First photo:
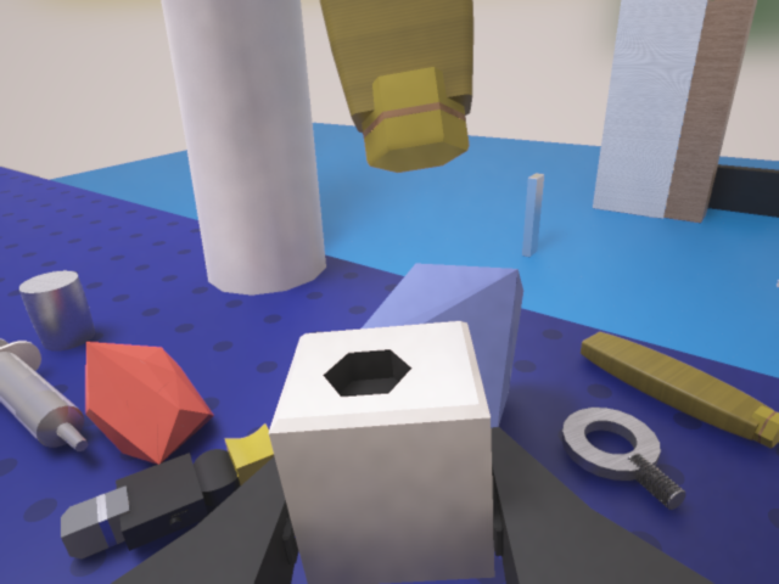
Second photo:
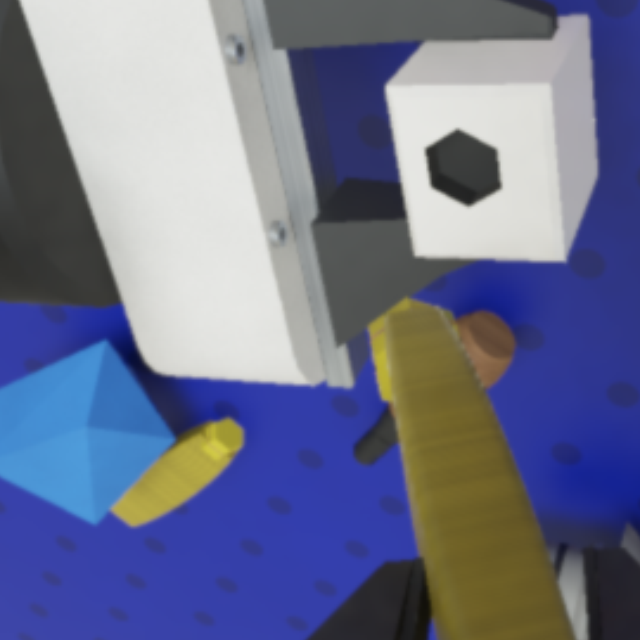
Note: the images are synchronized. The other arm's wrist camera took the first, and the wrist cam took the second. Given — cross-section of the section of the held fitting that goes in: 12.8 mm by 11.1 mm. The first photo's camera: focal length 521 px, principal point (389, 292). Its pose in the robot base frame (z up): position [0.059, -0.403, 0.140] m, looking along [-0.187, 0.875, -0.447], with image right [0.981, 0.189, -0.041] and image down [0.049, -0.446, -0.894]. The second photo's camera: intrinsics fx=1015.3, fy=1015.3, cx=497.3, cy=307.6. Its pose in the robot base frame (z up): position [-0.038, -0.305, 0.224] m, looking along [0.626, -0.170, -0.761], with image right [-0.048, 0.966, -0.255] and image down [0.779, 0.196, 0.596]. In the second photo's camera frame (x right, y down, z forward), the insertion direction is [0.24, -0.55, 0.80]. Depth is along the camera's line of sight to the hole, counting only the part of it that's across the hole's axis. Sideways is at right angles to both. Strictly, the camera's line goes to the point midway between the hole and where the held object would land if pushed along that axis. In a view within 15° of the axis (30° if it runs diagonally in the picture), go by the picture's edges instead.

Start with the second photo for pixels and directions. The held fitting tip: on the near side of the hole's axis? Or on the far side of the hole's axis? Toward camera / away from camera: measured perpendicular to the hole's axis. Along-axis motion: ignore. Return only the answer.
far side
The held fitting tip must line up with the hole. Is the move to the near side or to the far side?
near side
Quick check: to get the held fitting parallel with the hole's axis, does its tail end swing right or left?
left
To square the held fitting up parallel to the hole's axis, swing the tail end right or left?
left
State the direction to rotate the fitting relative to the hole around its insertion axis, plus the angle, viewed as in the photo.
counterclockwise, 2°
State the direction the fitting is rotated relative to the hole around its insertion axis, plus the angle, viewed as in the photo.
clockwise, 2°
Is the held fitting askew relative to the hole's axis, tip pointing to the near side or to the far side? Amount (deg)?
18 degrees to the far side
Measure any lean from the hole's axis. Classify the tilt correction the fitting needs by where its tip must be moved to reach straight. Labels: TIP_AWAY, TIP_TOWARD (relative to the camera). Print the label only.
TIP_TOWARD
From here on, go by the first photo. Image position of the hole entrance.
(367, 371)
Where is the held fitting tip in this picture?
(418, 158)
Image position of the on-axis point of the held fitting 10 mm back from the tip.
(407, 79)
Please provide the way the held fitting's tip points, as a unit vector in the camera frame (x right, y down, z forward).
[0.13, 0.99, -0.03]
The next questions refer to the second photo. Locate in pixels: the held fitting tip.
(412, 337)
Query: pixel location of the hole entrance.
(463, 168)
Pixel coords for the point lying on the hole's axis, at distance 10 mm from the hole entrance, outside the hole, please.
(444, 198)
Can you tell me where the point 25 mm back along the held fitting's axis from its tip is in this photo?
(444, 446)
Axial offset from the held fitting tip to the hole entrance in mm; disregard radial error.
31 mm
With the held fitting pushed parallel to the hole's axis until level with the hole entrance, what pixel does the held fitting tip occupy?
(472, 227)
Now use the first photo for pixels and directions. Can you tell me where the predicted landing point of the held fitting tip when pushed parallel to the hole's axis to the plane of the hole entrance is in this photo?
(434, 365)
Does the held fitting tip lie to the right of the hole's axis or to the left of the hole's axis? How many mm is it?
10 mm right
